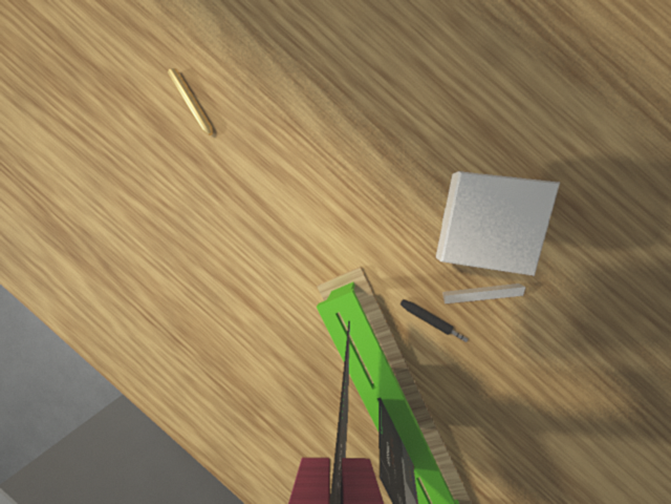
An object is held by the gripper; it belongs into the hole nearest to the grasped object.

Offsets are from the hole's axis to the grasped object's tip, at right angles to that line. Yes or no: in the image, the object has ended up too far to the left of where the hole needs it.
Yes
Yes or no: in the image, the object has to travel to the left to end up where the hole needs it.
No
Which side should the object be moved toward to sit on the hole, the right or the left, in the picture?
right
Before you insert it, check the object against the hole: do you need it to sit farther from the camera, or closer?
Farther
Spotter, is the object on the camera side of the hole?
Yes
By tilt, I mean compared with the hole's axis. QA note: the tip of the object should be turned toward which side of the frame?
Right
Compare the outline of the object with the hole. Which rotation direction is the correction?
Counterclockwise
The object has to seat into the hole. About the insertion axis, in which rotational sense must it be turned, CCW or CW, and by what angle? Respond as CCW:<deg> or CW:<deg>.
CCW:26
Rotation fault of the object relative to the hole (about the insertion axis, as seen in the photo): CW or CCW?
CW
